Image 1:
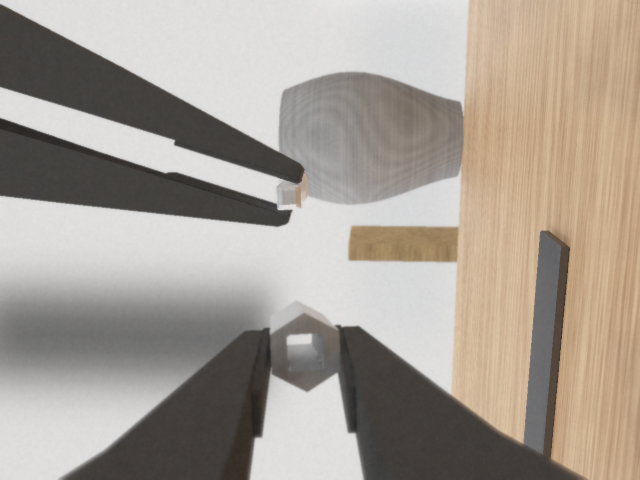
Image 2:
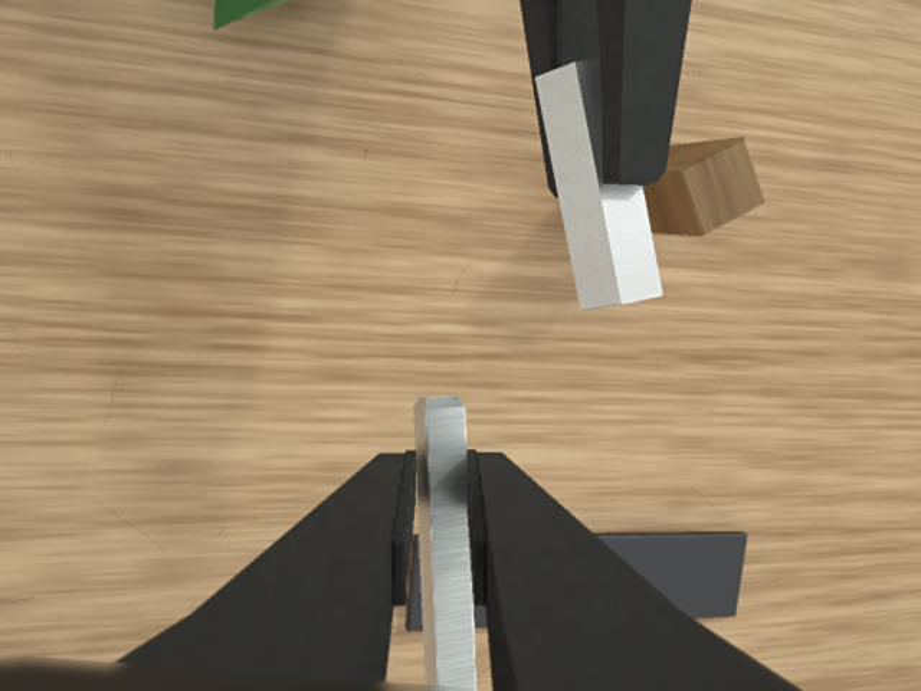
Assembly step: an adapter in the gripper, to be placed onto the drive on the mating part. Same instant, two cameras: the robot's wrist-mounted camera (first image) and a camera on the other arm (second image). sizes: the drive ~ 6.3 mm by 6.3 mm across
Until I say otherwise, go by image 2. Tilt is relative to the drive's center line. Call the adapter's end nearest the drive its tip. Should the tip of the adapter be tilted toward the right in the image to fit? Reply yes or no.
no

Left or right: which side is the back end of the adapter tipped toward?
Left

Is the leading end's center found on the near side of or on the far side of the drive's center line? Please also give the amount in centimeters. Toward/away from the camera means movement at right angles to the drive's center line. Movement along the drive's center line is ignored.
1.4 cm to the far side
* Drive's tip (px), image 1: [288, 197]
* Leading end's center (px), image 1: [297, 330]
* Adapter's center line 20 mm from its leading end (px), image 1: [301, 340]
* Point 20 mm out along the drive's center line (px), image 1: [287, 202]
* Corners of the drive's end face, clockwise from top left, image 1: [278, 188], [298, 187], [299, 207], [279, 208]
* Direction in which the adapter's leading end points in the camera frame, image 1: [-0.08, 0.03, 1.00]
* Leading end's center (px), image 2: [621, 302]
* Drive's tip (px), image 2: [438, 396]
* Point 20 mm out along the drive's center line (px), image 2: [433, 262]
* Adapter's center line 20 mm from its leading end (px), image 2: [597, 179]
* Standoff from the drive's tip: 1.3 cm
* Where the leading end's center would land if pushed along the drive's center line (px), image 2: [623, 381]
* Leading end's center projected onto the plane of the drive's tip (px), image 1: [297, 317]

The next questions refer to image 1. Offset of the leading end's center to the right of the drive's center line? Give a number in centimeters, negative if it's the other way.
0.2

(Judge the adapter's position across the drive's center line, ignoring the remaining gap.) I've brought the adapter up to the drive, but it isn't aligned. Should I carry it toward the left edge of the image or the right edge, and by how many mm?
The left edge, 2 mm
